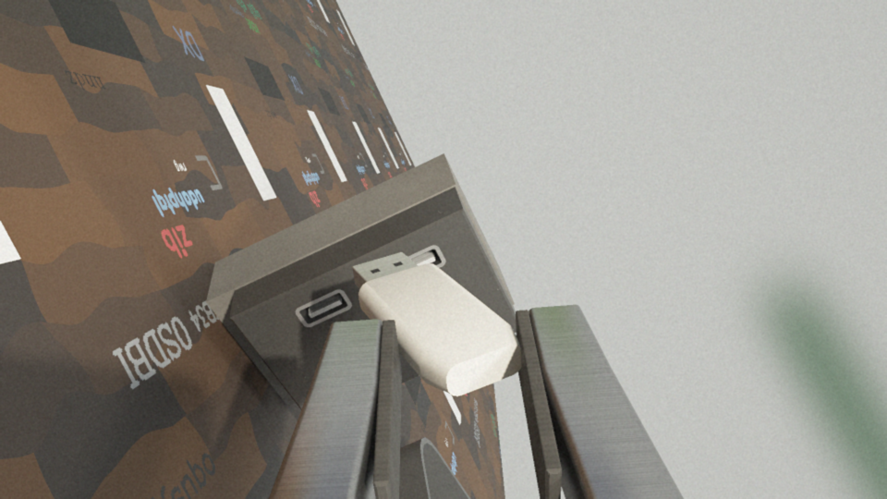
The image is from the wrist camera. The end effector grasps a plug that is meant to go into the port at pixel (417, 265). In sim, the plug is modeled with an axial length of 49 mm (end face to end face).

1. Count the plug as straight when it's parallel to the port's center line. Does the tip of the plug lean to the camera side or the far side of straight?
It leans to the far side, by 6.5°.

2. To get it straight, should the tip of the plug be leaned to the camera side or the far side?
Lean it 6.5° to the camera side.

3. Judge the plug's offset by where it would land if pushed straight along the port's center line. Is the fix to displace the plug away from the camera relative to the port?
Yes

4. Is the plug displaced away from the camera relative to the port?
No

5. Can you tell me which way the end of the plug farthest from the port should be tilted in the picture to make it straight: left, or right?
Left

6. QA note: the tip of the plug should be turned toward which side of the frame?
Right

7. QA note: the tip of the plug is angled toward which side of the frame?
Left

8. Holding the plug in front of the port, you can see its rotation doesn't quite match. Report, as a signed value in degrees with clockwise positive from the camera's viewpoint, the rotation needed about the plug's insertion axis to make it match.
-20.0 degrees

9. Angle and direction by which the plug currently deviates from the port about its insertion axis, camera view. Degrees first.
20.0° clockwise

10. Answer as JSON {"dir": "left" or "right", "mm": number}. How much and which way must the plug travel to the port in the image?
{"dir": "right", "mm": 9}

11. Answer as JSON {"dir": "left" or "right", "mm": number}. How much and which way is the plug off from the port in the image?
{"dir": "left", "mm": 9}

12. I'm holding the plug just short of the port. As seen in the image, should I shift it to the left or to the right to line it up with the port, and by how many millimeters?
To the right, 9 mm
